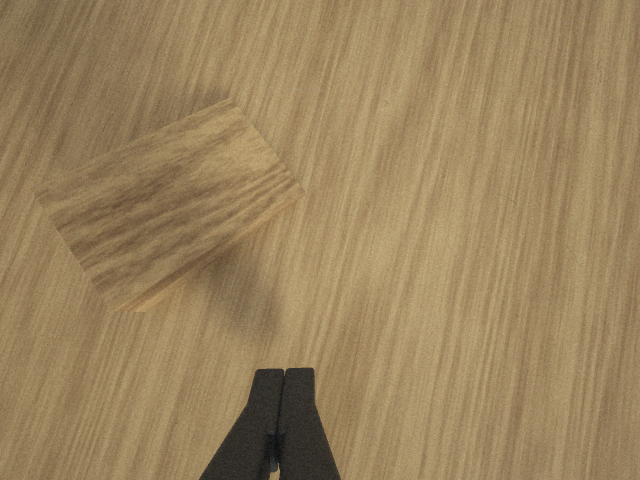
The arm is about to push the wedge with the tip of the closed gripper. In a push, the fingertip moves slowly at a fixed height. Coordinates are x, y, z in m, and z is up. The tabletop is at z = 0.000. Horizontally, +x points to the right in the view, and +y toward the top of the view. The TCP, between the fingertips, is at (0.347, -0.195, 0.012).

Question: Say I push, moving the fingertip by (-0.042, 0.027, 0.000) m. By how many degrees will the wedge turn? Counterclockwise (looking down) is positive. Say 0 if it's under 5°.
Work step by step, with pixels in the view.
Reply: The push goes from (285, 384) to (139, 285).
In the view, it goes mostly left.
The center of mass is at (162, 209). Projected to the push's height, it's at (156, 205).
The push's line passes below the center of mass.
Pushing left, below the center of mass, turns it clockwise.
Answer: -16

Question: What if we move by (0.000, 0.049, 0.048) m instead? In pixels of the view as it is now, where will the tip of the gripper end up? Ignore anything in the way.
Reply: (266, 139)

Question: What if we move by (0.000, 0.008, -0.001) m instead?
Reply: (286, 355)

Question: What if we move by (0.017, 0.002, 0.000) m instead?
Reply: (347, 375)
